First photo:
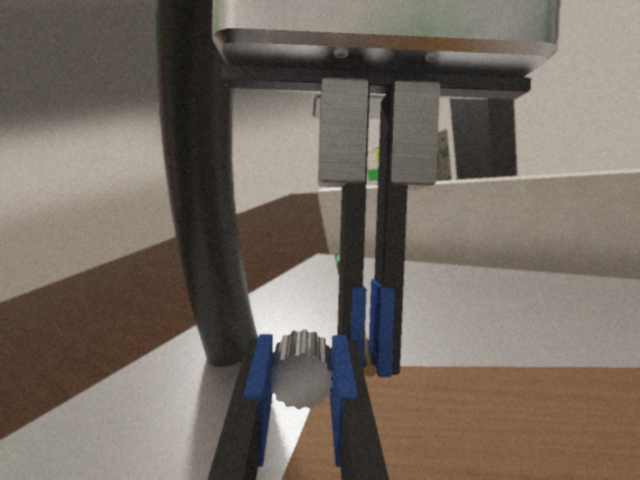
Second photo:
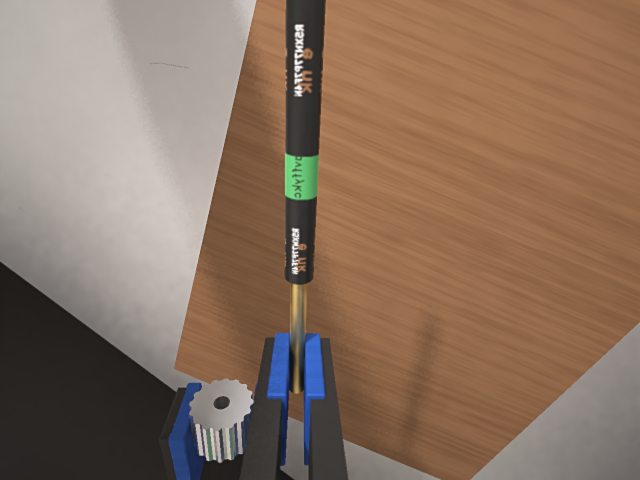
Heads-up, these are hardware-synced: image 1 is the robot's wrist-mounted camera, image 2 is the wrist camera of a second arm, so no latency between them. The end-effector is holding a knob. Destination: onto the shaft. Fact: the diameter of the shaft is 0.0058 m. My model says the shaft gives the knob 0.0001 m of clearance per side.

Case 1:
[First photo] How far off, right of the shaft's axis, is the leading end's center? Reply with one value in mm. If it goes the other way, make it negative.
-26.9
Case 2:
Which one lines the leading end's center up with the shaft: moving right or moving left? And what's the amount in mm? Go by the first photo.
Right, 26.9 mm
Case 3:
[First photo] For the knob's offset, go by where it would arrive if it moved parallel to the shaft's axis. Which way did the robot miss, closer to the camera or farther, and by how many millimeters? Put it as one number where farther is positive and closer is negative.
-11.1 mm
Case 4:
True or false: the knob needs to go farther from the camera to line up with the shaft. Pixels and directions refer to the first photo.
True
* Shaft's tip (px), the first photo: (369,370)
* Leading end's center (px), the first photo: (302,355)
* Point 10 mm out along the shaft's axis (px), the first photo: (373,386)
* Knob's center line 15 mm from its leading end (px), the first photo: (301,377)
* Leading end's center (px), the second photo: (221,402)
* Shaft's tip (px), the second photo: (296,387)
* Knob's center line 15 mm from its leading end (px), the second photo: (224,428)
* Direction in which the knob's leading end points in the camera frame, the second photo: [0.06, -0.89, -0.45]
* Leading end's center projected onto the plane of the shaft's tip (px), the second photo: (221,402)
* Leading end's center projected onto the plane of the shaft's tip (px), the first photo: (302,354)
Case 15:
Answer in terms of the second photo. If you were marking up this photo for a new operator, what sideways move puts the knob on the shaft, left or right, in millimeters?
Right, 28.9 mm
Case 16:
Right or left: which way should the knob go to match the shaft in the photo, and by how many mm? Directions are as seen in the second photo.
Right, 28.9 mm
